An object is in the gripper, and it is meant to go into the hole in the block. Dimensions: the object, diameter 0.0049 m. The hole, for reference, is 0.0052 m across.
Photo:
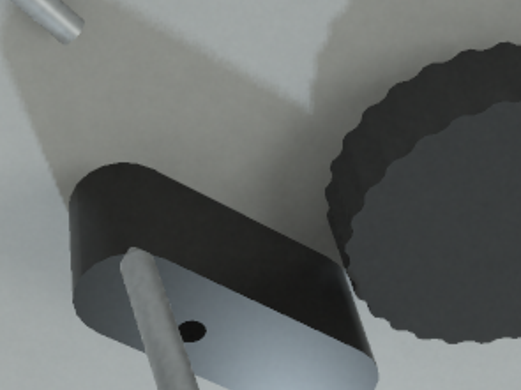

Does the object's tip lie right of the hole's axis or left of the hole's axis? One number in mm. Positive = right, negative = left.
-7
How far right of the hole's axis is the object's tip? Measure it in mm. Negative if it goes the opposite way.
-7
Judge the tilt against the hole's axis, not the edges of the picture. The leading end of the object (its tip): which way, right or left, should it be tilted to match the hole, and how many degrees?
Right, 8°
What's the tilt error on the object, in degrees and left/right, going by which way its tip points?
8° left
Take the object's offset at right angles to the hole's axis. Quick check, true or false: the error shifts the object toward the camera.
True
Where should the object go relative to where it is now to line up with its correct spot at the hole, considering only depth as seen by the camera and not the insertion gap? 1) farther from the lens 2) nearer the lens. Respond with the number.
1
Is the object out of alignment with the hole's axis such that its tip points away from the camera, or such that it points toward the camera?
toward
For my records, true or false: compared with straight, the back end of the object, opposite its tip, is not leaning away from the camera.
False
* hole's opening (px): (190, 331)
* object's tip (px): (132, 250)
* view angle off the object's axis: 44°
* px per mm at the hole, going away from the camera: 4.2
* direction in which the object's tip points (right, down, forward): [-0.14, -0.67, 0.73]
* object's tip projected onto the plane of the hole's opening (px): (127, 204)
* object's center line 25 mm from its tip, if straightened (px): (147, 381)
